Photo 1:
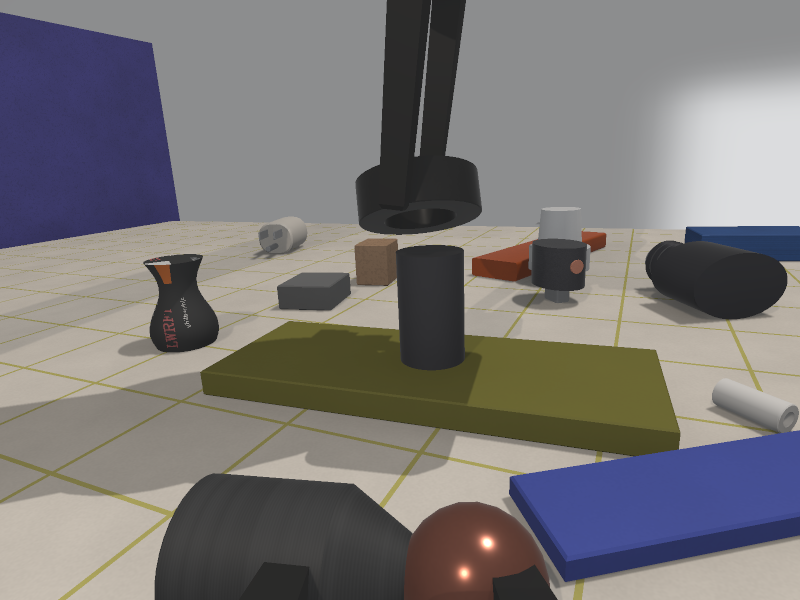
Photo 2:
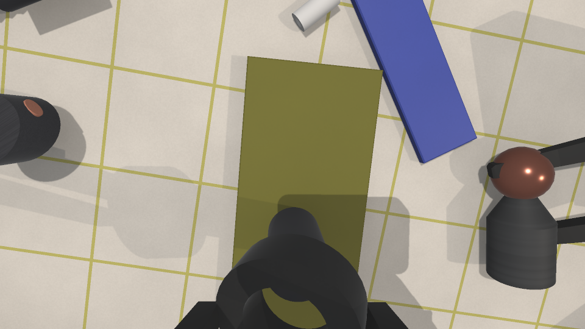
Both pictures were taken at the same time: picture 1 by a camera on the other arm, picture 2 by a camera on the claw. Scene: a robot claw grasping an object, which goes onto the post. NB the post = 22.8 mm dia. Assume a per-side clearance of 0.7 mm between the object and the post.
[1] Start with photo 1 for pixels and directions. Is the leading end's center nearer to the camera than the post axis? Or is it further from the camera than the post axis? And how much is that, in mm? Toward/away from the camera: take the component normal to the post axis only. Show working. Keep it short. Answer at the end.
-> Photo 1: leading end at (420, 219), post at (429, 250)
Photo 2: leading end at (298, 294), post at (299, 269)
Let g be the gap along the axis, d the offset away from photo 1's camera, and s the offset to the right in photo 1
s ≈ -2.8 mm
In photo 1 it looks 10.5 mm out along the axis: 0.98 g + 0.18 d = 10.5
In photo 2 it looks -1.1 mm across the axis (right is positive): -1.0 d - 0.08 s = -1.1
Solving: g = 10.5 mm, d = 1.3 mm
Answer: further, 1.3 mm
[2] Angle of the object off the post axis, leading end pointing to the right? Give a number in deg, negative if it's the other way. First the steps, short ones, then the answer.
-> Leading end at (420, 219)
10 mm back along its center line: (417, 190)
If it were straight, that would be at (419, 188)
The difference has a component of 2.2 px to the left
At about 3.02 px/mm, that's 2.2 / 3.02 = 0.7 mm
Its rear end leans asin(0.7 / 10) = 4° that way, so its leading end points to the right
Answer: 4
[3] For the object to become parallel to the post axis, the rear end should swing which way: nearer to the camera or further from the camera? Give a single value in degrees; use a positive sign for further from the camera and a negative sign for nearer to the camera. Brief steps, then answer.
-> If it were straight, the object would be seen about 83° from end-on
It's seen about 105° from end-on
Its rear end leans 105 - 83 = 22° further from the camera, so its leading end points nearer to the camera
Answer: -22
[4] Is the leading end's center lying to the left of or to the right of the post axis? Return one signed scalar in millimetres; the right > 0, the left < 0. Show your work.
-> Leading end at (420, 219), post at (429, 250)
Gap along the axis ≈ 10.4 mm
Pushed straight on, it lands at (421, 250)
Its miss has a component of 8.3 px to the left
Scale that way ≈ 2.97 px/mm
Offset = 8.3 / 2.97 = 2.8 mm
Answer: -2.8
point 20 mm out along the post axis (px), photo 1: (427, 190)
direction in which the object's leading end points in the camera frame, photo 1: [0.10, 0.99, -0.11]
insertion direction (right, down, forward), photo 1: [0.04, 0.96, 0.27]
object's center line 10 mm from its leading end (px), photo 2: (288, 317)
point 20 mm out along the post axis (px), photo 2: (303, 302)
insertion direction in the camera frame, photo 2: [-0.04, -0.13, 0.99]
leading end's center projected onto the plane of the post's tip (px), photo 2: (296, 278)
